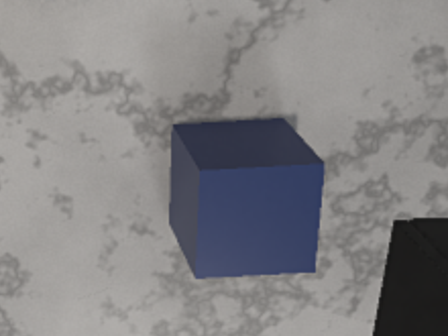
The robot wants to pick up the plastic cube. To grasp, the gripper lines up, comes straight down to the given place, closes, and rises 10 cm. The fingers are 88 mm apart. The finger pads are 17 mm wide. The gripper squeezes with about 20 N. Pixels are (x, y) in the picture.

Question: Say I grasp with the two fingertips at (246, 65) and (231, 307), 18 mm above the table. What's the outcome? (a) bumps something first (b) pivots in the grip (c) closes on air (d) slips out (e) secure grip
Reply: e
